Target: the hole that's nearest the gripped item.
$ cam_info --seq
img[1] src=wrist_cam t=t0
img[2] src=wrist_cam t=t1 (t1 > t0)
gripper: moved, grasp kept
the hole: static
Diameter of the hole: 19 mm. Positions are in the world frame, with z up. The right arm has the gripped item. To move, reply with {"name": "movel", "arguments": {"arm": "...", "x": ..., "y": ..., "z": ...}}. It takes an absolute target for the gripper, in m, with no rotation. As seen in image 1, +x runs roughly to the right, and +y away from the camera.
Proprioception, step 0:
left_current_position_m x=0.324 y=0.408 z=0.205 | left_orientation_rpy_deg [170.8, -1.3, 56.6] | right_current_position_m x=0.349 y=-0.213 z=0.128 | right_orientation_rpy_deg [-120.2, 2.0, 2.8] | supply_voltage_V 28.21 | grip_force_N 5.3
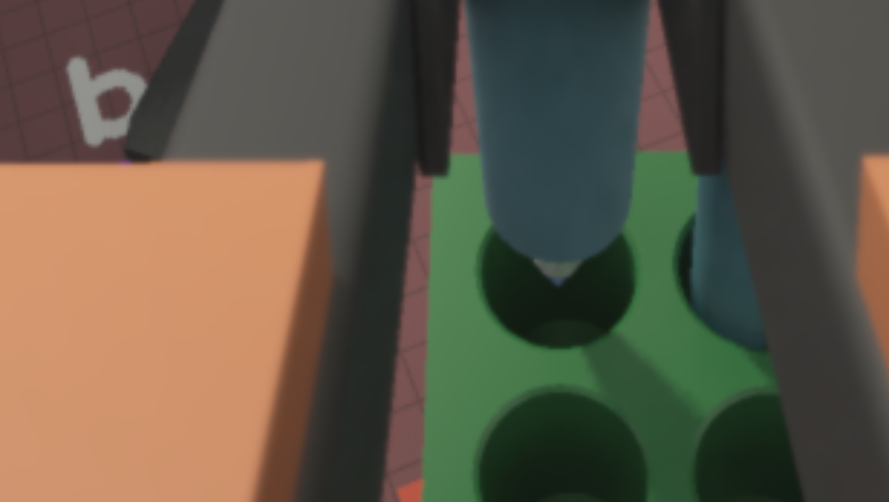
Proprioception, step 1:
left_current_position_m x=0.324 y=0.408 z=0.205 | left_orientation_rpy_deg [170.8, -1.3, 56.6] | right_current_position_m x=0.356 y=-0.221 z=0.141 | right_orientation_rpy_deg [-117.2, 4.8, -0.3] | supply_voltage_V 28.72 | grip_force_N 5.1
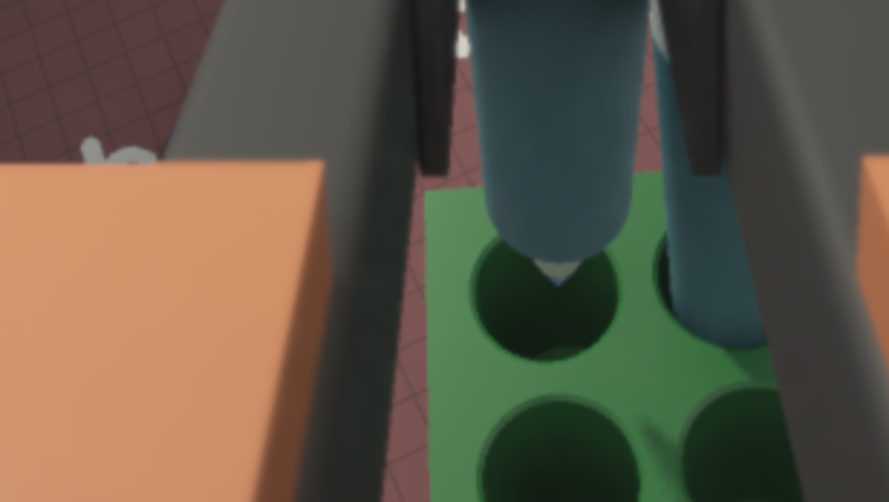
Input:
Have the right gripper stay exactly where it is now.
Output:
{"name": "movel", "arguments": {"arm": "right", "x": 0.356, "y": -0.221, "z": 0.141}}

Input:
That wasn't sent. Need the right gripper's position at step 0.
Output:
x=0.349 y=-0.213 z=0.128
